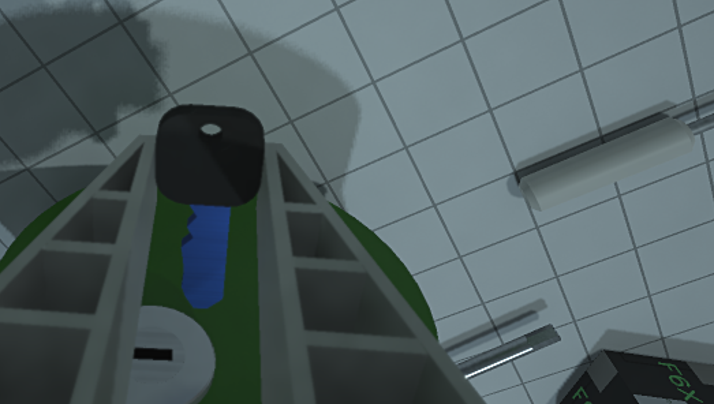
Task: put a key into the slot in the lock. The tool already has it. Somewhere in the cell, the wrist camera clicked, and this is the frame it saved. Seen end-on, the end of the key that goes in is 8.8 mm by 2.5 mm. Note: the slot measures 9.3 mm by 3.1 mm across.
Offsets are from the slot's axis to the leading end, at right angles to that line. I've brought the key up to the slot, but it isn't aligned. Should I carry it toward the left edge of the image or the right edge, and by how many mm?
The left edge, 9.3 mm
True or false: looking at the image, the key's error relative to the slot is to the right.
True
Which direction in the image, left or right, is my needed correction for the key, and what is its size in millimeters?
Left, 9.3 mm
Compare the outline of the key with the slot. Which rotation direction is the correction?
Counterclockwise
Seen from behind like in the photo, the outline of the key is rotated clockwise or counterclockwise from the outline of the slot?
clockwise
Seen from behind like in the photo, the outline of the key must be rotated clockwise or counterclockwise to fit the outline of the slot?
counterclockwise
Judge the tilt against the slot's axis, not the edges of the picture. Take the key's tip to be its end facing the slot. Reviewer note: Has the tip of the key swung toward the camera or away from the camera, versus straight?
The tip has swung 2° toward the camera.
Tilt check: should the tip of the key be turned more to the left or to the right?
left
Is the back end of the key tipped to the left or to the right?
left
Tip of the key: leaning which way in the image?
Right
